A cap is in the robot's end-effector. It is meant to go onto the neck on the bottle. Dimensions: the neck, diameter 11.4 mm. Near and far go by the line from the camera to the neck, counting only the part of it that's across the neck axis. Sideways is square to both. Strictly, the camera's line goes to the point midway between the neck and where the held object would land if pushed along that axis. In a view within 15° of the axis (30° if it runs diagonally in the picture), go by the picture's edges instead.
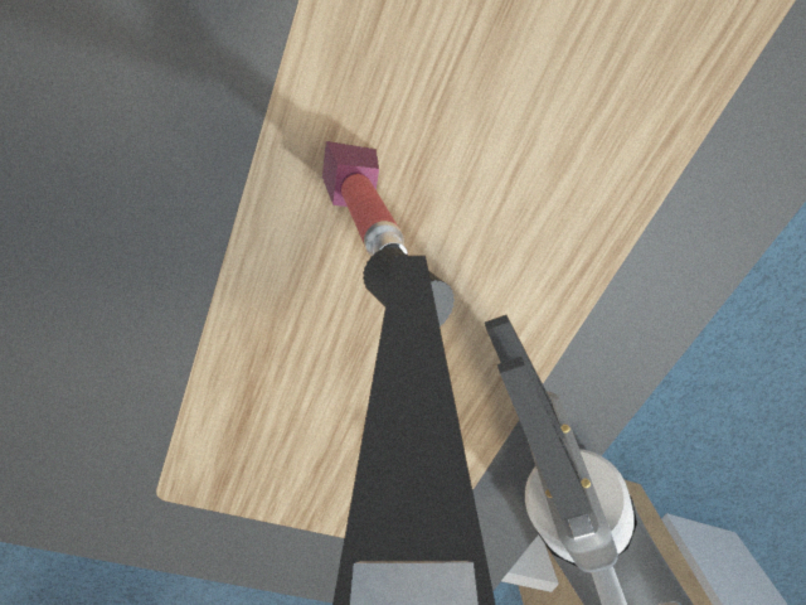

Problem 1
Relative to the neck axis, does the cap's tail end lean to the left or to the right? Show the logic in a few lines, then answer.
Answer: Leading end at (386, 271)
10 mm back along its center line: (399, 283)
If it were straight, that would be at (392, 284)
The difference has a component of 7.2 px to the right
At about 2.91 px/mm, that's 7.2 / 2.91 = 2.5 mm
Its tail end leans asin(2.5 / 10) = 14° that way, so its leading end points to the left
Final answer: right
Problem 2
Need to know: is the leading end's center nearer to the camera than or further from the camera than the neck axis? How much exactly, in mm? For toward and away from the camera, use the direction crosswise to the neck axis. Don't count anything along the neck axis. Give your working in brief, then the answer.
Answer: Leading end at (386, 271), neck at (392, 257)
Gap along the axis ≈ 4.6 mm
Pushed straight on, it lands at (383, 266)
Its miss has a component of 4.4 px further from the camera
Scale that way ≈ 2.42 px/mm
Offset = 4.4 / 2.42 = 1.8 mm
Final answer: further, 1.8 mm
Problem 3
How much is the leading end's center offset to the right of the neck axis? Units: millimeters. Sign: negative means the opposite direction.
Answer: -4.2
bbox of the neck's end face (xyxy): [376, 242, 407, 271]
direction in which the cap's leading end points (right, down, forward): [-0.48, -0.43, 0.76]
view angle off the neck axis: 28 degrees
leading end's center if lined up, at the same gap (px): (395, 262)
